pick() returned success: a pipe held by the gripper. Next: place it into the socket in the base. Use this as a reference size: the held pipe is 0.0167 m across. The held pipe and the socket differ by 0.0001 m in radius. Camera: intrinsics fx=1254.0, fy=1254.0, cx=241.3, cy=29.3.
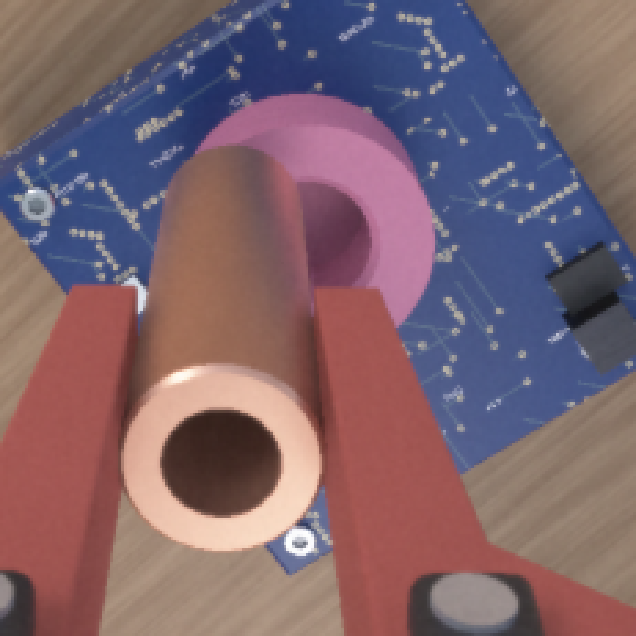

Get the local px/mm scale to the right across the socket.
7.8
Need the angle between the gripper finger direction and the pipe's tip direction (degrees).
4°
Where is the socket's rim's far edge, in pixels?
(309, 307)
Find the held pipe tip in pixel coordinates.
(232, 210)
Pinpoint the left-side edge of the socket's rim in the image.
(239, 251)
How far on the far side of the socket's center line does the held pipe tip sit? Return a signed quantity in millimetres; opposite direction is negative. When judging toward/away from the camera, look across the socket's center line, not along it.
-8.5
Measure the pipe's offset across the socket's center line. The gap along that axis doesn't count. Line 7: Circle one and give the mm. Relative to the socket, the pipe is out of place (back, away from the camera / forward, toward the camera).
Forward, toward the camera, 8.5 mm
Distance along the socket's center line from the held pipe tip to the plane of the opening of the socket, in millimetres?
6.9 mm
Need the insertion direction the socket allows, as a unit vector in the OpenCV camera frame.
[-0.01, -0.25, 0.97]
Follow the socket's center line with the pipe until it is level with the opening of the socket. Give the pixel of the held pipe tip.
(232, 189)
